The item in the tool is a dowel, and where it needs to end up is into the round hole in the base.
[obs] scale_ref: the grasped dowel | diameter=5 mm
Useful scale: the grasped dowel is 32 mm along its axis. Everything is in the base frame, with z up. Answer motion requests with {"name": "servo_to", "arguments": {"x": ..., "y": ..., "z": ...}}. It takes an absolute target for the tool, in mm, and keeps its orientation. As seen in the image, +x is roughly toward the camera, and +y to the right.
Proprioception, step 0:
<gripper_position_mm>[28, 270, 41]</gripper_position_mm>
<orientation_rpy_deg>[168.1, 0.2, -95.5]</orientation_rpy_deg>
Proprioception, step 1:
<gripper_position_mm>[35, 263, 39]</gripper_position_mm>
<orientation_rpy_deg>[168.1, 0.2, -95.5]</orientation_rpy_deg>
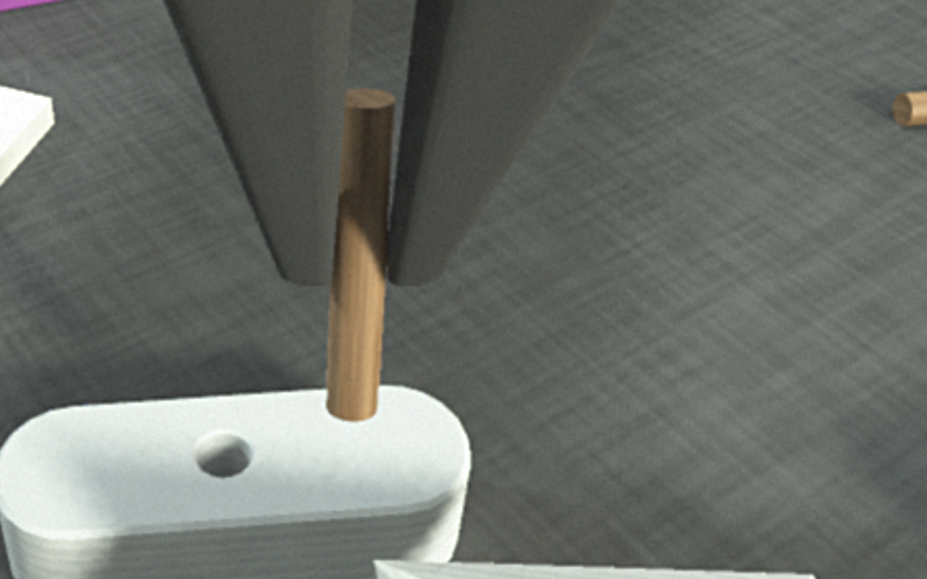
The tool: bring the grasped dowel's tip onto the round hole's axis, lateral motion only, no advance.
{"name": "servo_to", "arguments": {"x": 31, "y": 251, "z": 39}}
